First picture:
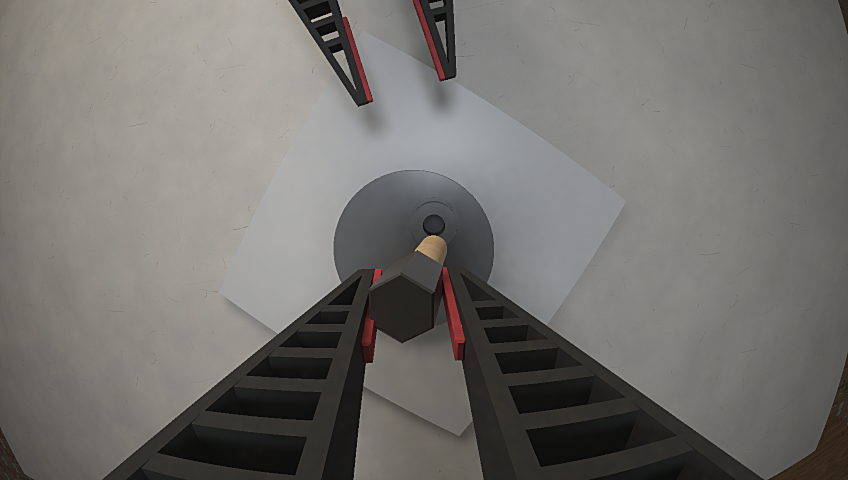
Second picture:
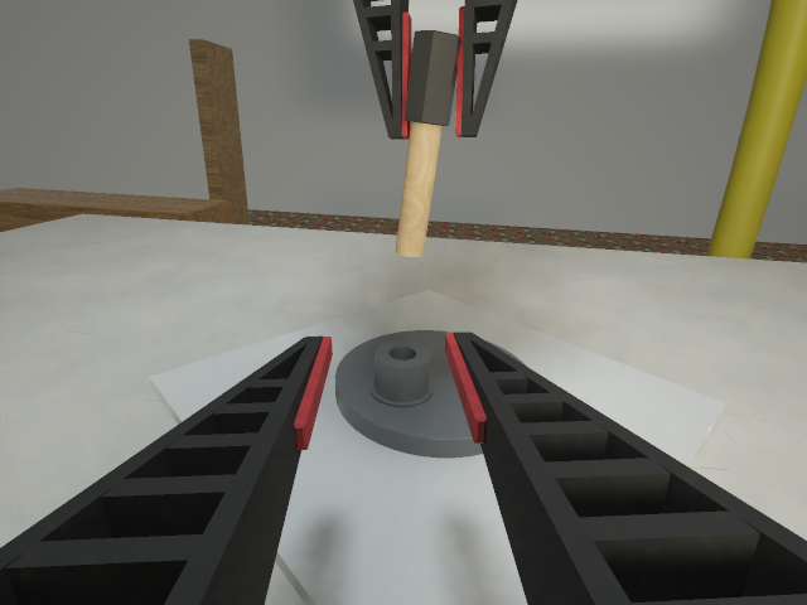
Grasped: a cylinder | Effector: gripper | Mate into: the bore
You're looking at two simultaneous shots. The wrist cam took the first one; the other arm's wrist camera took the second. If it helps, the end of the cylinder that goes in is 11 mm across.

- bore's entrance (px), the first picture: (433,225)
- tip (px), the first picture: (433,249)
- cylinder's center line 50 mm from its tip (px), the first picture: (416,281)
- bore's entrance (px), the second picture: (402,353)
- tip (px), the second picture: (409,252)
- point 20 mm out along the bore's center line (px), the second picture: (404,309)
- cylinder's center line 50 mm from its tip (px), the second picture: (428,114)
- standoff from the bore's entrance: 42.1 mm
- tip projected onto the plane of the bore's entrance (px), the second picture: (405,348)
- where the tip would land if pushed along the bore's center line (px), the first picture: (433,234)
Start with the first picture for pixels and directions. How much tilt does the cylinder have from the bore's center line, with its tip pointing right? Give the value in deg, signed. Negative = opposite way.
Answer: 5
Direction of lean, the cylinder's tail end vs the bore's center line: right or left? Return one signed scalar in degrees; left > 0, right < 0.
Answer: 5
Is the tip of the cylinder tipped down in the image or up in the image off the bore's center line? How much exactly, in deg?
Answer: 0 deg
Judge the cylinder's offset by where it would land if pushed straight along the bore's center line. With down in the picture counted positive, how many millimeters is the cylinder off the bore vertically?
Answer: 4.6 mm
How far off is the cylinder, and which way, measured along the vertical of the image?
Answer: 4.6 mm toward the bottom
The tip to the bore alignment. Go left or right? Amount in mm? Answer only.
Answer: right, 0.1 mm
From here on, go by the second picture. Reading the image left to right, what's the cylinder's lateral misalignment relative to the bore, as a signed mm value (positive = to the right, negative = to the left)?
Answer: +1.2 mm
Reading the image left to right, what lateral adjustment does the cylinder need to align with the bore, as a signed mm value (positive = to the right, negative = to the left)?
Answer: -1.2 mm
